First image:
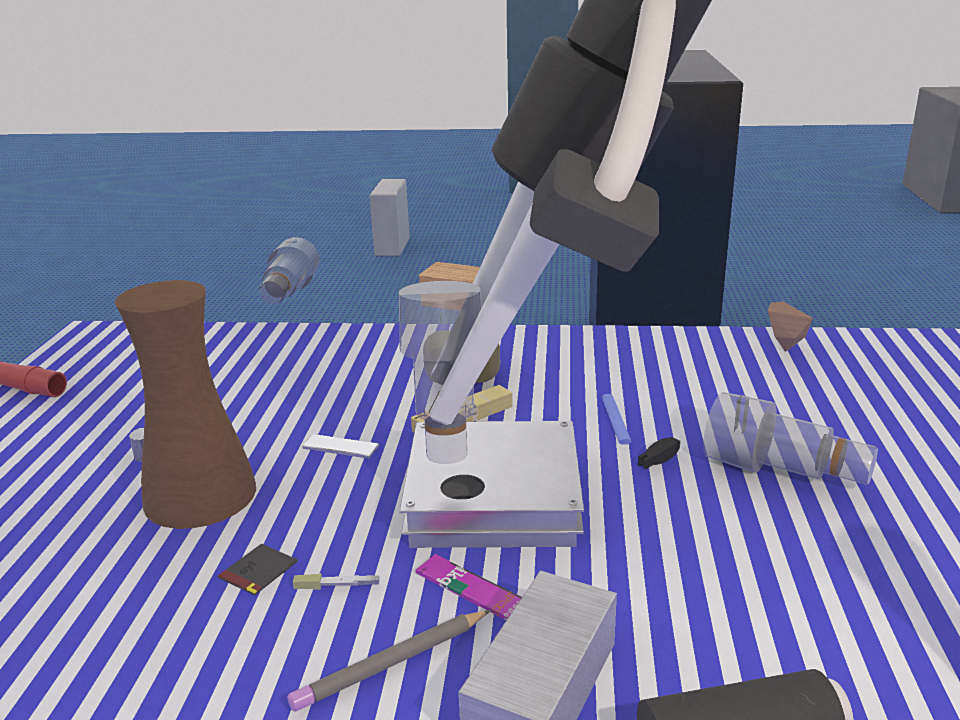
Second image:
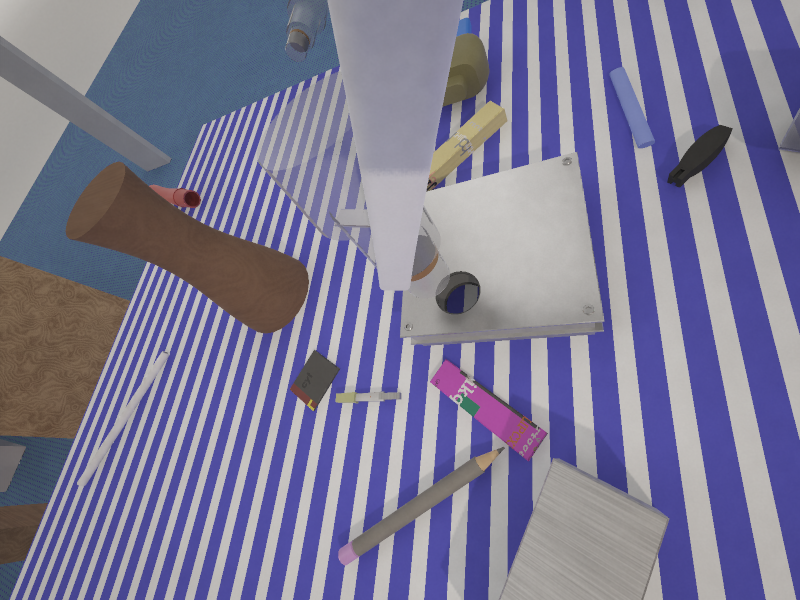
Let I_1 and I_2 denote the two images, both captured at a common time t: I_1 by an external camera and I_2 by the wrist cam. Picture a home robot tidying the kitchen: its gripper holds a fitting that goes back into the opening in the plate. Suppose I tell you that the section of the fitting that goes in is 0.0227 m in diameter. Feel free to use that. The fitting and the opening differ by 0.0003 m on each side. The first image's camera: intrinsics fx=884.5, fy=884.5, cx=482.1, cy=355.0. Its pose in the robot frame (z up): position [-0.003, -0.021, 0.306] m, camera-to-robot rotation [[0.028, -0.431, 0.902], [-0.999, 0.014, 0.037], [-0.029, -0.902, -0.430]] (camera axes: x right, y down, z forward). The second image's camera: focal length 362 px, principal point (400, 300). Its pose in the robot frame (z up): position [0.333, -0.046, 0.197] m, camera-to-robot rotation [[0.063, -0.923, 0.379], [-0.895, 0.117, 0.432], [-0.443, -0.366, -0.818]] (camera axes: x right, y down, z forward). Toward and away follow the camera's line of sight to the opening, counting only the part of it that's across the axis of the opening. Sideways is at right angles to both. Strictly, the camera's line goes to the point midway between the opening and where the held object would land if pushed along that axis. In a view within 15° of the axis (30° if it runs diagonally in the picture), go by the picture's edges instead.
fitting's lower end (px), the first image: (446, 455)
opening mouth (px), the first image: (462, 486)
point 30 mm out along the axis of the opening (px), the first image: (460, 440)
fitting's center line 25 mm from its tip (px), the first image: (445, 413)
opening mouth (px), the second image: (457, 292)
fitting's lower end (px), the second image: (429, 279)
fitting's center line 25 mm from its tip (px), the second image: (408, 250)
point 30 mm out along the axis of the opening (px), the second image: (437, 267)
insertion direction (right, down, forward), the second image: [0.44, 0.37, 0.82]
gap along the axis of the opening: 21.0 mm
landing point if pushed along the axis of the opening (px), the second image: (443, 295)
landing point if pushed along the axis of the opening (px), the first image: (448, 487)
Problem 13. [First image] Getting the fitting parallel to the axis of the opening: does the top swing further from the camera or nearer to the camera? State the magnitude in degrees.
7 degrees nearer
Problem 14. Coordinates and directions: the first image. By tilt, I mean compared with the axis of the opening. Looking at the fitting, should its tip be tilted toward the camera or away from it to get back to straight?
away
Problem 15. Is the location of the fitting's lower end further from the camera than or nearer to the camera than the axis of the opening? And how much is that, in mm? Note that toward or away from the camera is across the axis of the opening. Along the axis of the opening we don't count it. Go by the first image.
0.1 mm nearer
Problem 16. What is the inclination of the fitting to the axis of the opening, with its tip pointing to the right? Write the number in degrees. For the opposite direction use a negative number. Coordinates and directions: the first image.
0
